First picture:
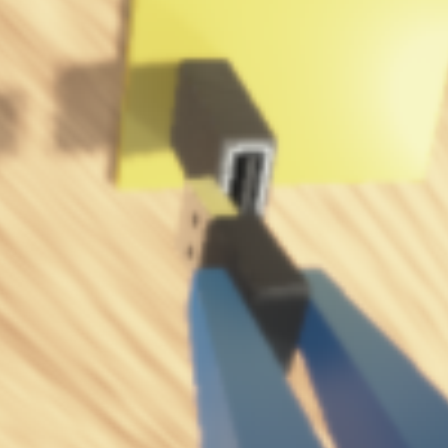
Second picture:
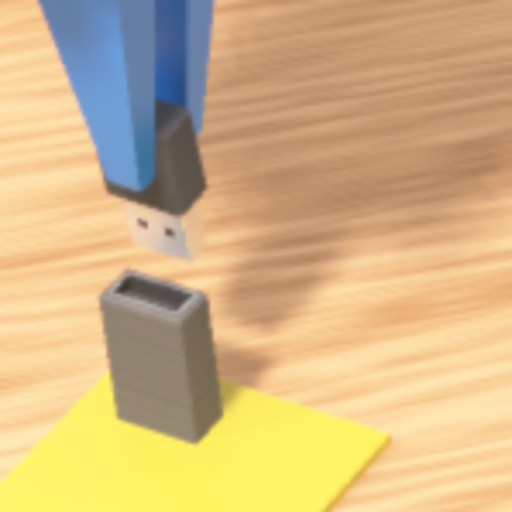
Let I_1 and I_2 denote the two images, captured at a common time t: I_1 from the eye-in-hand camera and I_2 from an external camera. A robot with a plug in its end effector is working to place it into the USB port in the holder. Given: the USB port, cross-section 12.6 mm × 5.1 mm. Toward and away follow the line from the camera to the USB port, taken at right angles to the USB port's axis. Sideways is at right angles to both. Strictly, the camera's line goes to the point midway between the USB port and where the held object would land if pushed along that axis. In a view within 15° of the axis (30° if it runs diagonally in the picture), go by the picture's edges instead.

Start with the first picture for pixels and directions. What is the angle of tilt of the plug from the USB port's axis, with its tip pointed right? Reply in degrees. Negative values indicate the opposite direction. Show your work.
Tip at [193, 213]
20 mm back along its center line: [246, 294]
If it were straight, that would be at [229, 296]
The difference has a component of 16.3 px right
At about 7.56 px/mm, that's 16.3 / 7.56 = 2.2 mm
Its tail end leans asin(2.2 / 20) = 6° that way, so its tip points left
Answer: -6

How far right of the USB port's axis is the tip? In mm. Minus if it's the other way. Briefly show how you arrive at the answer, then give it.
Tip at [193, 213], USB port at [244, 188]
Gap along the axis ≈ 3.4 mm
Pushed straight in, it lands at [187, 200]
Its miss has a component of 56.7 px left
Scale that way ≈ 6.77 px/mm
Offset = 56.7 / 6.77 = 8.4 mm
Answer: -8.4
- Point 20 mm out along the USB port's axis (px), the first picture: [284, 266]
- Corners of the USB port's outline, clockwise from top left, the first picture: [233, 151], [266, 150], [254, 223], [222, 224]
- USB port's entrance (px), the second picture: [152, 293]
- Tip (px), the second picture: [169, 244]
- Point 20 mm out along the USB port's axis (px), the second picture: [139, 194]
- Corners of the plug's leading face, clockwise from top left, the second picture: [147, 225], [207, 245], [192, 263], [132, 243]
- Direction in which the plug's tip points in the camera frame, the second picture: [0.17, 0.66, 0.74]
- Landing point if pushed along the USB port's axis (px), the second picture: [171, 261]
